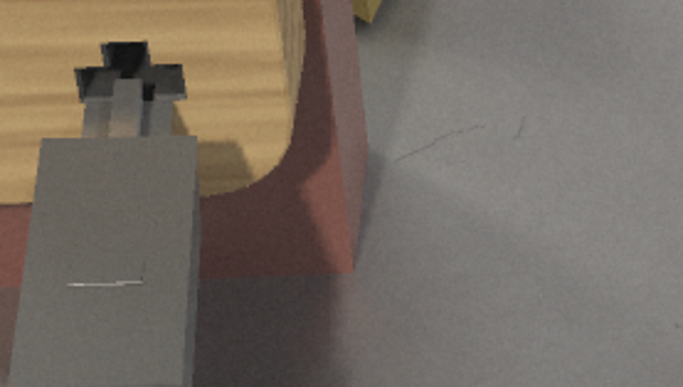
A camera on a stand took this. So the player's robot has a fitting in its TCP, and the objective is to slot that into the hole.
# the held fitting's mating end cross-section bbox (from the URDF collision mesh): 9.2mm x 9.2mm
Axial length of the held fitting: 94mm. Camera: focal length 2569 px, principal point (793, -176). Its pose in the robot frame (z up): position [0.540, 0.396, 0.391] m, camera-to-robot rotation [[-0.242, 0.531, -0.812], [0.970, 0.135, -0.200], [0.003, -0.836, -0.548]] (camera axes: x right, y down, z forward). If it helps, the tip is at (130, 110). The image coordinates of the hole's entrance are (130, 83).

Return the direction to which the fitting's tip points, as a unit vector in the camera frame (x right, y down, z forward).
[-0.15, -0.57, 0.81]
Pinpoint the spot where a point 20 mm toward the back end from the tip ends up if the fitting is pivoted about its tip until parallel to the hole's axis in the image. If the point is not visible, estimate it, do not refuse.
(100, 236)
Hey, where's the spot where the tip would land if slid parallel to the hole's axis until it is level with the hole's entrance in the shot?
(130, 106)
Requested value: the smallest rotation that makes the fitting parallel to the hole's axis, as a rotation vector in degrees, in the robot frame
[0, -2, -5]
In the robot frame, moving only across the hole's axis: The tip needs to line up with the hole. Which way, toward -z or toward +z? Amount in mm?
+z, 3 mm
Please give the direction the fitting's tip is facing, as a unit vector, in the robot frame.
[-0.92, -0.38, 0.03]
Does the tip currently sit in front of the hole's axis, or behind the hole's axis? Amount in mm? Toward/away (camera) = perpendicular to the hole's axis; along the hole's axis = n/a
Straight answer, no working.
Behind, 3 mm
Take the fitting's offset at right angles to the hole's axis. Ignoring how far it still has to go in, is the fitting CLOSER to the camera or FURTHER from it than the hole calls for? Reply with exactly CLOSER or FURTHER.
FURTHER
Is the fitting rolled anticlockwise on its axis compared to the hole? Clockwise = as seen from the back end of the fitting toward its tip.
No
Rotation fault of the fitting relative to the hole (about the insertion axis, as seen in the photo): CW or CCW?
CW
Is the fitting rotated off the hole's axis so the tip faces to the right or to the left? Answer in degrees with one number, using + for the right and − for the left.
-5
